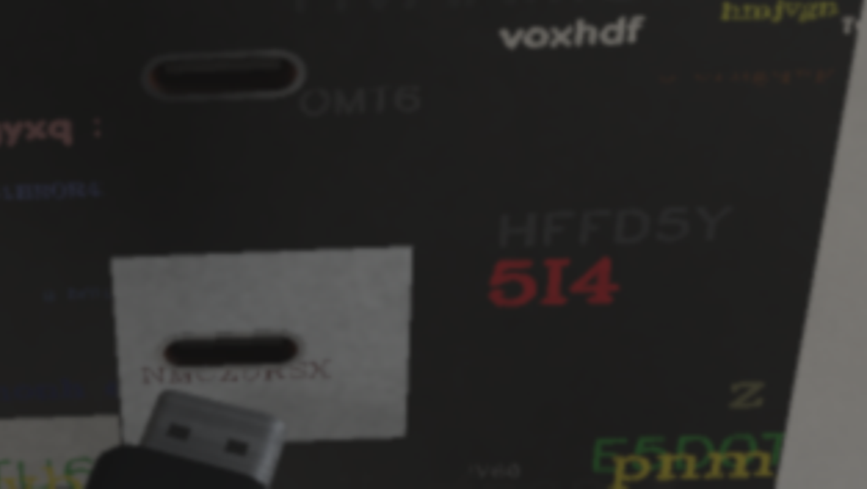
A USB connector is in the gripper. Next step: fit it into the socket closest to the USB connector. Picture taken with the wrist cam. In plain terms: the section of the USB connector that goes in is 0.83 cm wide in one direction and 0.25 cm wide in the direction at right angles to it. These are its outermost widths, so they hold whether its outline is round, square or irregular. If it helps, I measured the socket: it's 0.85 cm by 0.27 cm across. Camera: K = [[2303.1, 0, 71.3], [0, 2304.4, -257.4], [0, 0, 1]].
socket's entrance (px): (230, 351)
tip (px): (222, 413)
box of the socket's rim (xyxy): [163, 334, 297, 367]
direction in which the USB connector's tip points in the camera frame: [0.33, -0.51, 0.79]
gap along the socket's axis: 4.2 mm
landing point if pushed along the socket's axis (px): (219, 359)
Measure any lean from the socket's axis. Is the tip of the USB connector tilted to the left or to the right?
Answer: The tip is tilted to the right.
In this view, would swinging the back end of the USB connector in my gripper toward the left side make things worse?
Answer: Yes
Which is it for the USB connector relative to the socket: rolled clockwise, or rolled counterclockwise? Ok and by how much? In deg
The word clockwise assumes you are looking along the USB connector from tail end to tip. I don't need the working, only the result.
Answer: 2° clockwise
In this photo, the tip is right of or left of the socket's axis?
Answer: left
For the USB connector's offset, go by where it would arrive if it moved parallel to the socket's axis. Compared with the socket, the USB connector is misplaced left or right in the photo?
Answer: Left
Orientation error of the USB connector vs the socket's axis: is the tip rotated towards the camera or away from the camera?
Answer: away
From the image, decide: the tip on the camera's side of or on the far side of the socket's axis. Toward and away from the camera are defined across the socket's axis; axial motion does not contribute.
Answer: far side
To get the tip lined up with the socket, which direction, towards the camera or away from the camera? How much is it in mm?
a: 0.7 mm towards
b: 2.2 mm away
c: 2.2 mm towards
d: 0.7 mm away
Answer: a
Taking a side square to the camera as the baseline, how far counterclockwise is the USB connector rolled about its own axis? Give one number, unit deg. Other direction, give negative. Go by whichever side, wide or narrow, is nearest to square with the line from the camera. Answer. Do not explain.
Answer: +13
